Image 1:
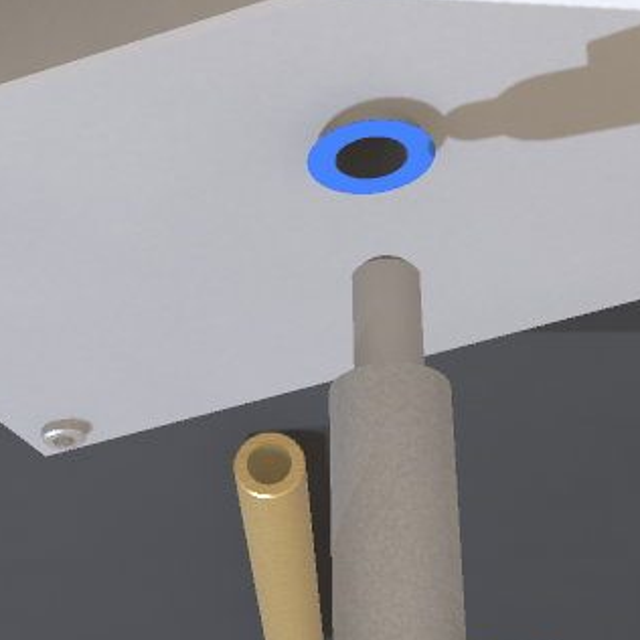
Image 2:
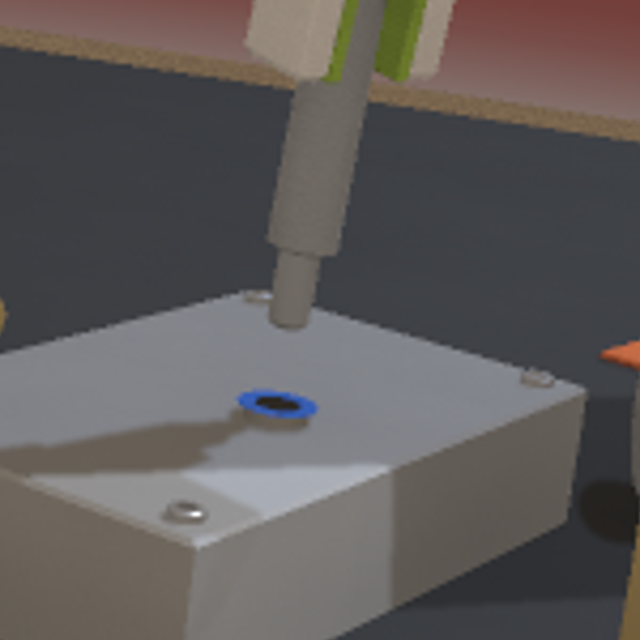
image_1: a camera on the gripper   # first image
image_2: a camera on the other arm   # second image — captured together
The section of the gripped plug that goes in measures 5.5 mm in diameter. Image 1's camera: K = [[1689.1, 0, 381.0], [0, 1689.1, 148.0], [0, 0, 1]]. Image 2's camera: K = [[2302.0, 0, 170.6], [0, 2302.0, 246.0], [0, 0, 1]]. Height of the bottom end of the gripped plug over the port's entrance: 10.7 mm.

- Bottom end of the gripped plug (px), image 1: [385, 267]
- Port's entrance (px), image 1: [371, 157]
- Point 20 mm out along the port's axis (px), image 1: [399, 368]
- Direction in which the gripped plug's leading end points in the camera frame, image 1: [-0.03, -0.82, 0.57]
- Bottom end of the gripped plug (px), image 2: [286, 326]
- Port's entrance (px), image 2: [277, 404]
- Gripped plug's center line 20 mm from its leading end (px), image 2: [314, 179]
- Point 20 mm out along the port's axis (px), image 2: [296, 259]
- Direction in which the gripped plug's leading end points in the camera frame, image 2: [-0.17, 0.97, 0.19]
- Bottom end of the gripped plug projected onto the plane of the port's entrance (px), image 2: [276, 403]
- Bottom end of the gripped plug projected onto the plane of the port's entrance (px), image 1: [371, 159]
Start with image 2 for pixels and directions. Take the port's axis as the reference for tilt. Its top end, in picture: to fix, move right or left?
left
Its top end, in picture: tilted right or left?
right
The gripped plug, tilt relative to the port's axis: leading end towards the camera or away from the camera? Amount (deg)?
3° towards
